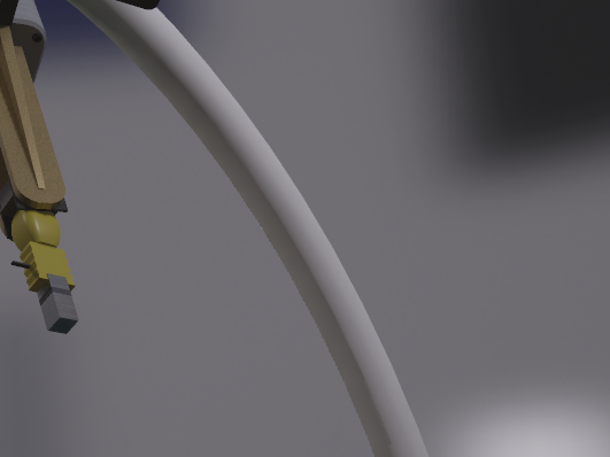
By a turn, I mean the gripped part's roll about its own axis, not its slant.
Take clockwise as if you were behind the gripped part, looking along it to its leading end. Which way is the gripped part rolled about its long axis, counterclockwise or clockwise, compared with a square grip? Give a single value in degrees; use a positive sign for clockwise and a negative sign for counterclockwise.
-16
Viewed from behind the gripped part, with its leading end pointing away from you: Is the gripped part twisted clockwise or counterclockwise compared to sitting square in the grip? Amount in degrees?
counterclockwise, 16°
